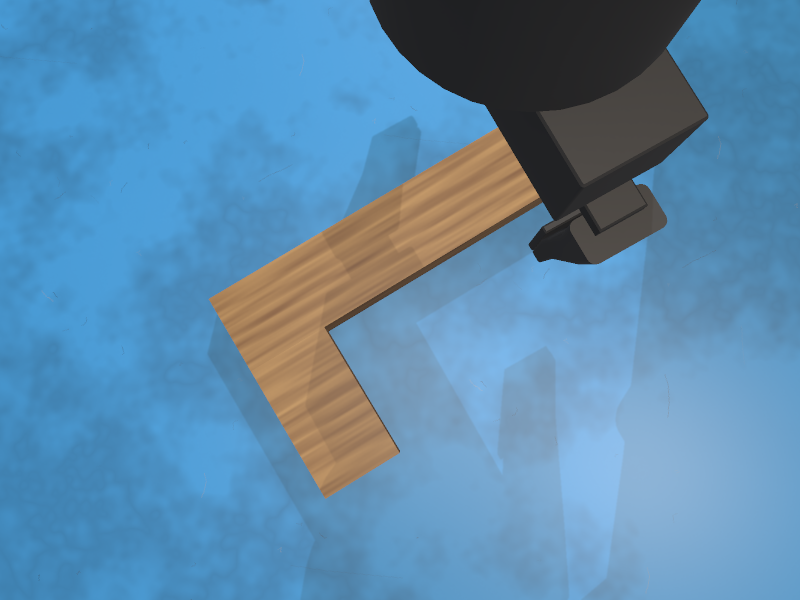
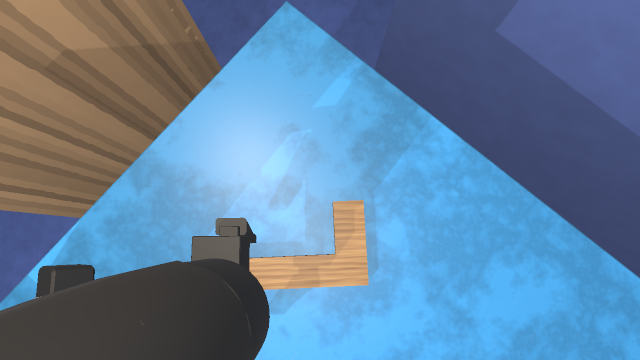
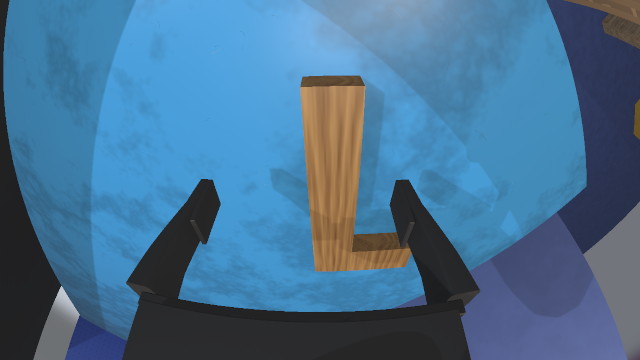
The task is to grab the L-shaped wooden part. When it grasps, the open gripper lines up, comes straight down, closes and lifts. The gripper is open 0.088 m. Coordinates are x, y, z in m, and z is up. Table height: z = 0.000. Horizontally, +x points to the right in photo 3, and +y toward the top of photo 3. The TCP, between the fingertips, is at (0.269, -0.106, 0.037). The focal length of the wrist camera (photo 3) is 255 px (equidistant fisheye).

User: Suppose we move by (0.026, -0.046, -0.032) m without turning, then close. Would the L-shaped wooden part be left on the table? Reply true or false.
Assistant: false

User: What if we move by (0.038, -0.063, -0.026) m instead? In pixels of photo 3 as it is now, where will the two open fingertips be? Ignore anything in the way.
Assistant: (299, 232) and (415, 229)

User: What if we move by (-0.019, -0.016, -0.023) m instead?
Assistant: (207, 185) and (348, 186)

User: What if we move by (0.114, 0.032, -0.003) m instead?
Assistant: (455, 135) and (563, 147)

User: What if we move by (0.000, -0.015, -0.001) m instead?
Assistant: (224, 210) and (386, 211)

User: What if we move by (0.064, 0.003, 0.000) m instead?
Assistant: (345, 187) and (496, 186)
